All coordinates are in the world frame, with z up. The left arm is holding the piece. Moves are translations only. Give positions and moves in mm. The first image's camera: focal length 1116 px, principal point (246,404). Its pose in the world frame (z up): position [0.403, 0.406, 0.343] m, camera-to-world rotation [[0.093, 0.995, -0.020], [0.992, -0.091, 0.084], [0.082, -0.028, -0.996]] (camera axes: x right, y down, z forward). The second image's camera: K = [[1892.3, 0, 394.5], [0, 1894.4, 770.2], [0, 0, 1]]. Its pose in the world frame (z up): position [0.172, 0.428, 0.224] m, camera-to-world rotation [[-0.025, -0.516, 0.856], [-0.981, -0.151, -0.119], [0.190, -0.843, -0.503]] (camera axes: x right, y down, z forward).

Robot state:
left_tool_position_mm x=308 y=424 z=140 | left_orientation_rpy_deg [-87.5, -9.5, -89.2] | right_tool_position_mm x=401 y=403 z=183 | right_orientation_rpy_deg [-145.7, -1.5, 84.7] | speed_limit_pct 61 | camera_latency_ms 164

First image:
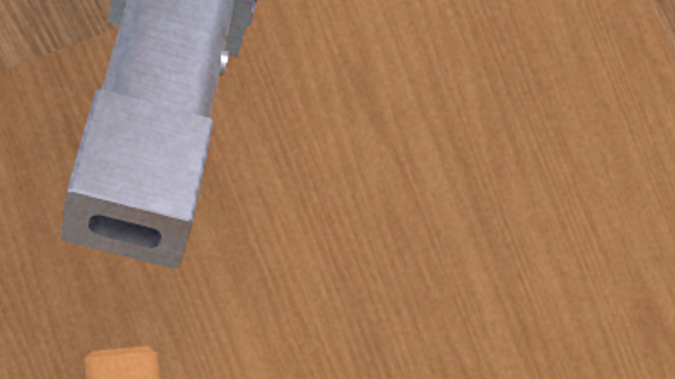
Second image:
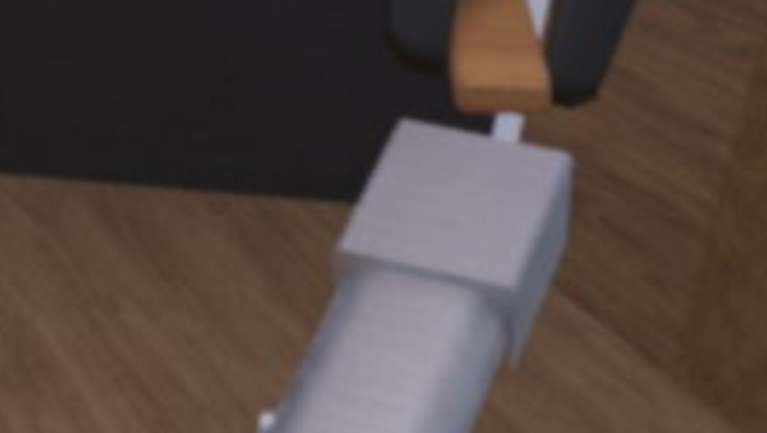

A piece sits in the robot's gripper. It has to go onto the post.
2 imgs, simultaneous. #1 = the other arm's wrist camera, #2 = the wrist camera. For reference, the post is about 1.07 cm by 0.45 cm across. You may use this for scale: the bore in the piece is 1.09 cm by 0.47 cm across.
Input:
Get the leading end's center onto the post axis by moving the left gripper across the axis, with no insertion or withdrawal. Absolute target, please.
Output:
x=308 y=421 z=143
